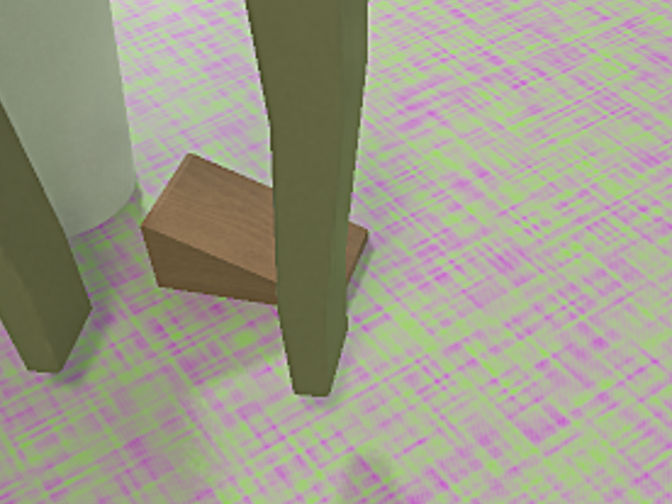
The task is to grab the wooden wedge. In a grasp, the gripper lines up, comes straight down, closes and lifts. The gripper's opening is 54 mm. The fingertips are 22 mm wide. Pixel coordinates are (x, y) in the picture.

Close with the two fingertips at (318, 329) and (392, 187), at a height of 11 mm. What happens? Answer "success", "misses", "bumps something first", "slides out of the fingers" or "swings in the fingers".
misses
